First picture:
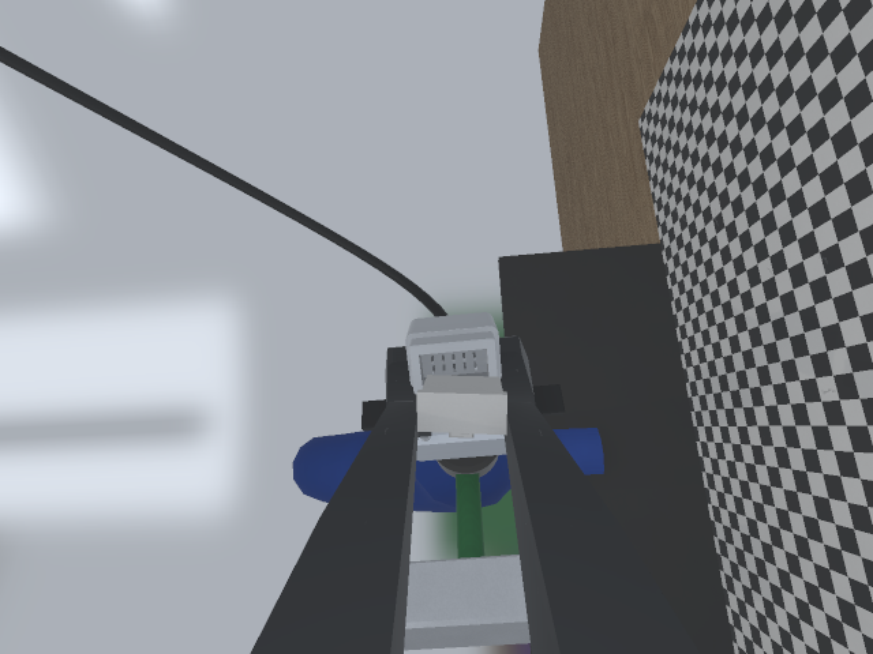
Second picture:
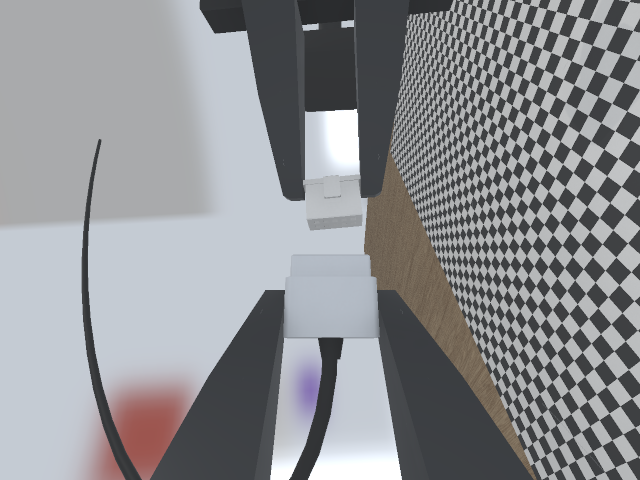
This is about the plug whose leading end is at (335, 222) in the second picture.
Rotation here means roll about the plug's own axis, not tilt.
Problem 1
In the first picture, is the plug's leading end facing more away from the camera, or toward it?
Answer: Away
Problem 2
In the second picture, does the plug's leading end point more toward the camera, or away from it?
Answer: Toward
